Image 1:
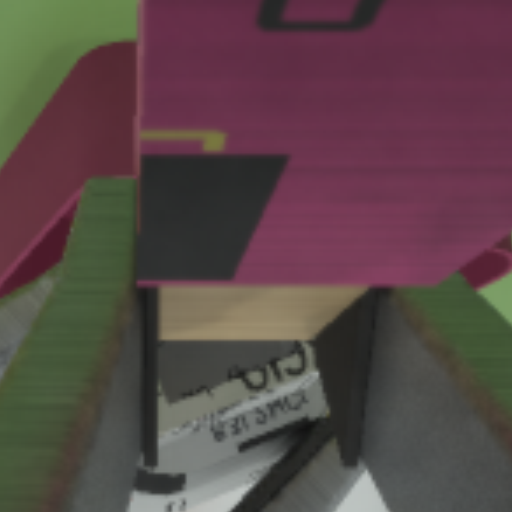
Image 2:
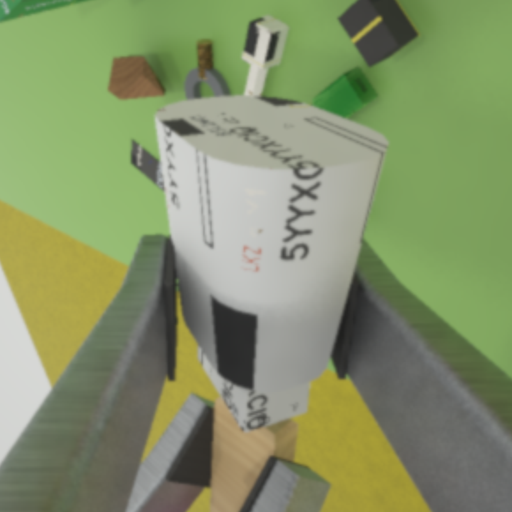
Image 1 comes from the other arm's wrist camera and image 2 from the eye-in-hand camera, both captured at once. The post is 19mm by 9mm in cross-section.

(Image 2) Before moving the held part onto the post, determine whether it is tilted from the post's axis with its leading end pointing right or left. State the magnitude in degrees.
Right, 1°
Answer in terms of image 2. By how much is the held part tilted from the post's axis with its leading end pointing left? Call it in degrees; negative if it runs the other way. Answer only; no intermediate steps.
-1
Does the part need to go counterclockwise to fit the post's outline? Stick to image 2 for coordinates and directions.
Yes
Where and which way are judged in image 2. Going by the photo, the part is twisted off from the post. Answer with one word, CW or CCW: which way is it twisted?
CW
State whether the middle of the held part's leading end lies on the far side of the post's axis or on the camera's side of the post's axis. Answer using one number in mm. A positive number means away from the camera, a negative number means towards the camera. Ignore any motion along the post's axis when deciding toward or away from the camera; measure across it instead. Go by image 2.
-2.7
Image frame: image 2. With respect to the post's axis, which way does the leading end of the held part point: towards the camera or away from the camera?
Away
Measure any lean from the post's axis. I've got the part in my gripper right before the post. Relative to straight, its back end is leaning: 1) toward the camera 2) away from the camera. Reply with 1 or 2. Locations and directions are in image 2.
1
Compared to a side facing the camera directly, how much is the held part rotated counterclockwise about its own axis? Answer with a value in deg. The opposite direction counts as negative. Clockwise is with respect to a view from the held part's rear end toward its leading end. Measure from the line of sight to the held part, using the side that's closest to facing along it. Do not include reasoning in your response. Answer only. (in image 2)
29
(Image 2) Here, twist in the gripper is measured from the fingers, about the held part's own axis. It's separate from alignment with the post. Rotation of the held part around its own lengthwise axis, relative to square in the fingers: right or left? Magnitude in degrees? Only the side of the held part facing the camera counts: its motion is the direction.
Right, 22°
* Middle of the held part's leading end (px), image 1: [223, 344]
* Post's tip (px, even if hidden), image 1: [228, 305]
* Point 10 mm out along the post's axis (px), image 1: [222, 318]
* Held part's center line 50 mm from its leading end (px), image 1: [198, 396]
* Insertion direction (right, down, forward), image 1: [0.00, -0.33, -0.94]
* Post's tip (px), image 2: [256, 407]
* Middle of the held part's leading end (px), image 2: [249, 383]
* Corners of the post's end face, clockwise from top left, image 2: [222, 396], [240, 383], [292, 419], [274, 434]
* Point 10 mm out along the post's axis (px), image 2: [259, 374]
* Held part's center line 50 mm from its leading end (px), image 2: [258, 181]
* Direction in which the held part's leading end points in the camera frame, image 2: [0.01, 0.91, 0.42]
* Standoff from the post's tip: 9.5 mm
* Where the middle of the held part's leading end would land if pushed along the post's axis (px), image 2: [246, 414]
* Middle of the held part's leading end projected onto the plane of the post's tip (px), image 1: [229, 333]
